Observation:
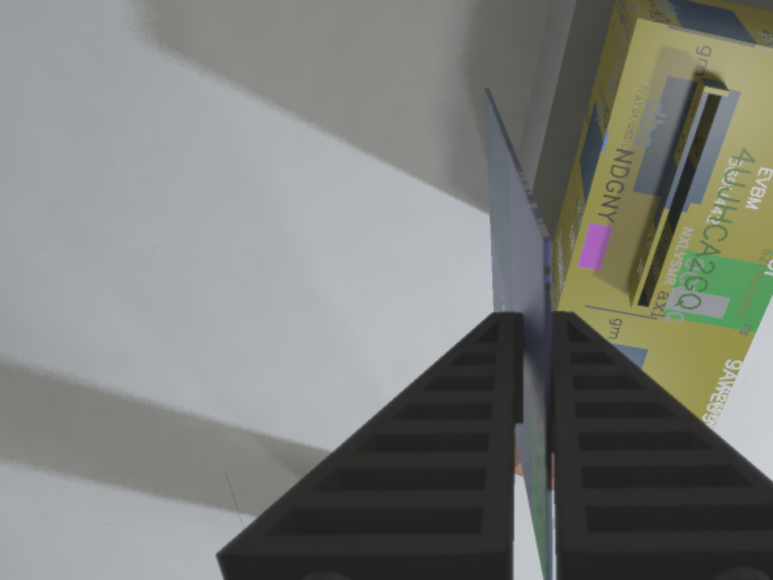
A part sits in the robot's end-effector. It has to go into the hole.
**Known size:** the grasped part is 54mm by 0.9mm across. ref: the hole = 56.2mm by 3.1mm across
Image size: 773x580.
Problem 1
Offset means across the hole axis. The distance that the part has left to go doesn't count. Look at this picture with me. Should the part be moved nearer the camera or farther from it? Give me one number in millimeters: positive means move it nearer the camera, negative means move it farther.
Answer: -12 mm

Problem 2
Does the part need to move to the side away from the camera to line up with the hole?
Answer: Yes

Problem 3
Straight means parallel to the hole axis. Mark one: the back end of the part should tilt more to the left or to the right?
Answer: left

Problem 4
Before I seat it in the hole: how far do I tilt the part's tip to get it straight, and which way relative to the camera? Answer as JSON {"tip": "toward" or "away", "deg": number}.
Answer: {"tip": "toward", "deg": 7}

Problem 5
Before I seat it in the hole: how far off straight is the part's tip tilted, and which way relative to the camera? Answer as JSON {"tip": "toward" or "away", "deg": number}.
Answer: {"tip": "away", "deg": 7}

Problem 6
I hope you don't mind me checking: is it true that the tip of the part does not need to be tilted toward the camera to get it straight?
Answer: No

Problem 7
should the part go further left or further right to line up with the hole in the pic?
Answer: further right

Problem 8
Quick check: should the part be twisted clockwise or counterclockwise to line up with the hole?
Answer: clockwise

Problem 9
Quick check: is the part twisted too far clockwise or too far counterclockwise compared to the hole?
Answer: counterclockwise
